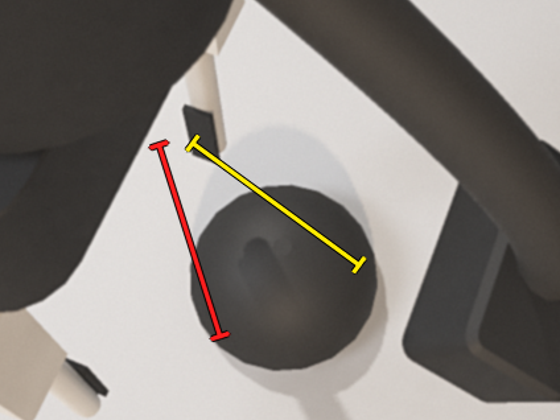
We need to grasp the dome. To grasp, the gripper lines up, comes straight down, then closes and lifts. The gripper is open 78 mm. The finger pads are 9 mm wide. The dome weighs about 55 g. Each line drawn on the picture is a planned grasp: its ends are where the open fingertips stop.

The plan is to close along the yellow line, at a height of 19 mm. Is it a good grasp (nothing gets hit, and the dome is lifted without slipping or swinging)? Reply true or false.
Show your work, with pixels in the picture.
Open fingertips: (192, 143) and (359, 265)
Way in: a finger hits the dome at (354, 270).
Answer: false
